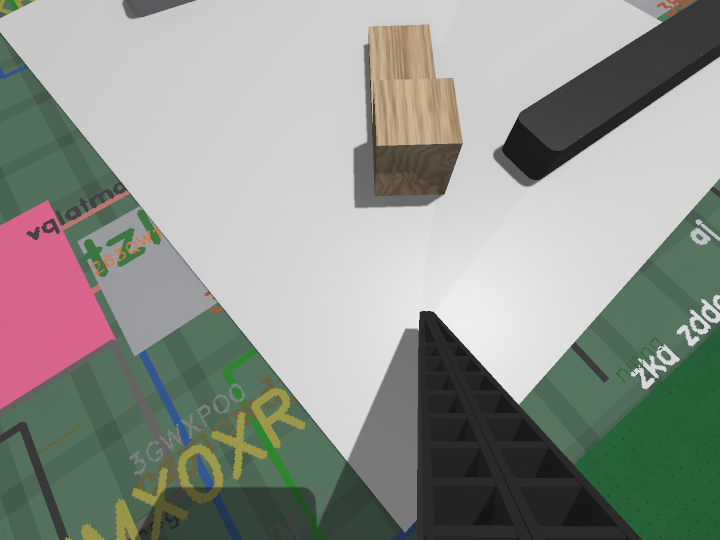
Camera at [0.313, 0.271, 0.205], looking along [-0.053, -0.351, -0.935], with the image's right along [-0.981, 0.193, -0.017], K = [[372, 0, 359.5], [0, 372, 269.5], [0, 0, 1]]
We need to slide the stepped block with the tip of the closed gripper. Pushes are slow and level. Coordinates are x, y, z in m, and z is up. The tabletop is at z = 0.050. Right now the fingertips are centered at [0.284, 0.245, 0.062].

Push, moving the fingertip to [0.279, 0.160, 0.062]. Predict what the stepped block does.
It slides, and turns clockwise by about 5° (seen from above).
